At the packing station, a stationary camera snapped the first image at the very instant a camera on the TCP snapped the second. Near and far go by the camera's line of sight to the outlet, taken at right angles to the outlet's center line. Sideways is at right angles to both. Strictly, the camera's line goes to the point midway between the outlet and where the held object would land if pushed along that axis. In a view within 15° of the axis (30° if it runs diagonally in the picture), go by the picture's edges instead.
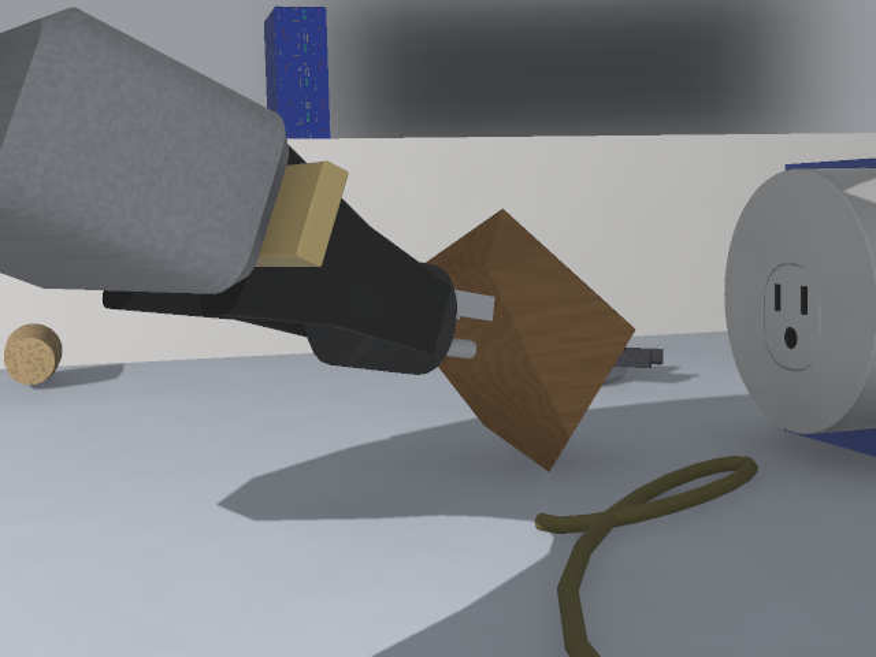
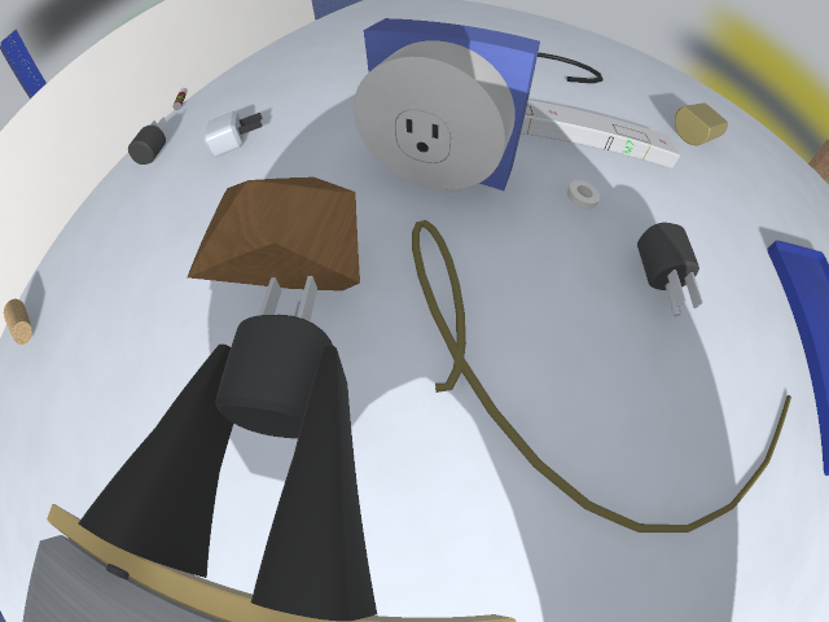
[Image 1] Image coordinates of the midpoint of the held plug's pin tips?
(474, 327)
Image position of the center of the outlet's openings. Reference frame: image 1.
(790, 317)
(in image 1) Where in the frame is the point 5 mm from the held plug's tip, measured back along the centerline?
(460, 325)
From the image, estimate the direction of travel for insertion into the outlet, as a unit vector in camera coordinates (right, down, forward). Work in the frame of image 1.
[0.95, -0.05, 0.31]
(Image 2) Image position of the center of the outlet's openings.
(422, 137)
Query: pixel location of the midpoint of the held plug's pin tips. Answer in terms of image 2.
(299, 292)
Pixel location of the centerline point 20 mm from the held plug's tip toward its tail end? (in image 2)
(285, 345)
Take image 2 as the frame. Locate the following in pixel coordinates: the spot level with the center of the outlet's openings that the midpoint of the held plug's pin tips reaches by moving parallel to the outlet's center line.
(409, 132)
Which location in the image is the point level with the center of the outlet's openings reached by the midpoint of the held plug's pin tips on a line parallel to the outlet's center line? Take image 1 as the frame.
(778, 310)
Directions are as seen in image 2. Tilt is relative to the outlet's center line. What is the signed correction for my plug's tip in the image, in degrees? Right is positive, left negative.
13°
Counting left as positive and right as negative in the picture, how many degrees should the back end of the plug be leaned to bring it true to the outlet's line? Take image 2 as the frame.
13°
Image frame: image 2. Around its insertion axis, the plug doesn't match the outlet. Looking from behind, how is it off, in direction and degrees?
Counter-clockwise by 3°
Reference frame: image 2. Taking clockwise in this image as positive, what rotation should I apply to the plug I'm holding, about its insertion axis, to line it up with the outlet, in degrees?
+3°
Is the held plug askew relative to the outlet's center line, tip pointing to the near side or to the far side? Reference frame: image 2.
Far side
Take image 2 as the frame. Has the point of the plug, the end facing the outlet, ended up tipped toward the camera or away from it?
Away from it
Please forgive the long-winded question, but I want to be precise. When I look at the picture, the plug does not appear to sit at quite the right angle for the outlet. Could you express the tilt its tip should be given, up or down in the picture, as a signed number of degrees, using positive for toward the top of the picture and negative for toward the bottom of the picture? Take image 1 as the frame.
+9°
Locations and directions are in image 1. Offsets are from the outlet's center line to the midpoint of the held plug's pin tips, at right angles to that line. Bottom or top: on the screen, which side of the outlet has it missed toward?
top
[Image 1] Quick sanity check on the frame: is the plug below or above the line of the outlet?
Above
